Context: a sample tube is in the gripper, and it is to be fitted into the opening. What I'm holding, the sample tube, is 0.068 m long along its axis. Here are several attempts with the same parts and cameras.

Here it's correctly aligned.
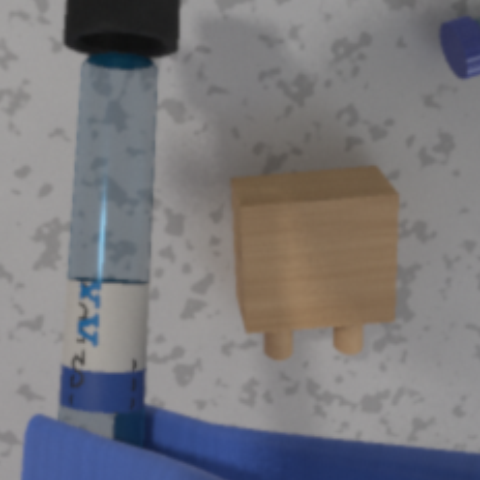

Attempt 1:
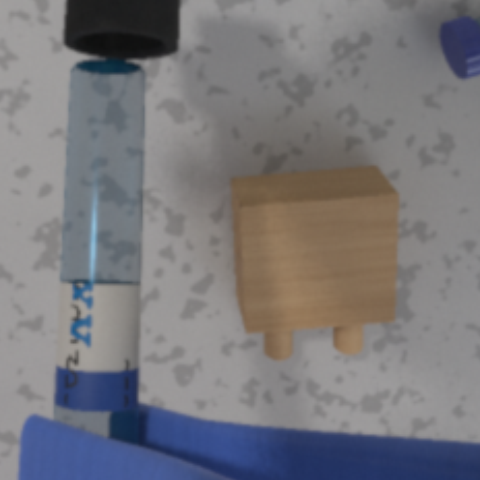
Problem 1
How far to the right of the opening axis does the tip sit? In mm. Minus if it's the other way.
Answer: -1.9
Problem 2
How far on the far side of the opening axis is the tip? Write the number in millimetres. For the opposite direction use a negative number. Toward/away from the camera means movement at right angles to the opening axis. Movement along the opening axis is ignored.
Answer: 2.3
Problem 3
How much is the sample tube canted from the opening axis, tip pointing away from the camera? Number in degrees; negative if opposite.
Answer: 0
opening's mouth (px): [120, 45]

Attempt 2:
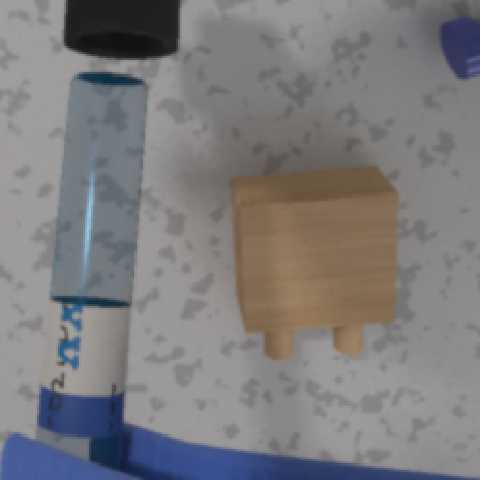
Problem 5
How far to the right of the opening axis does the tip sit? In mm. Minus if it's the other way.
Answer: -1.4
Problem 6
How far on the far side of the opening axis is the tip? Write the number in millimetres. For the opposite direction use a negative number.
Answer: -0.9
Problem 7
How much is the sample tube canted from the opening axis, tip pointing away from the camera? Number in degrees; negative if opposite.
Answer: -2
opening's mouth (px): [120, 45]

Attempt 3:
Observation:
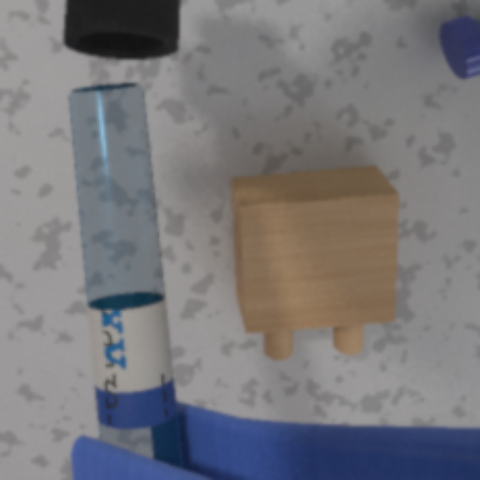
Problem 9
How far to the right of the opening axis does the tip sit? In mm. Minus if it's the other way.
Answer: -2.1
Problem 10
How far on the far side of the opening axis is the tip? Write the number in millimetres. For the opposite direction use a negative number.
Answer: 2.2
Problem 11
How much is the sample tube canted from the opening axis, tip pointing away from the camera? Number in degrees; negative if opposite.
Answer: -7
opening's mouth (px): [120, 45]
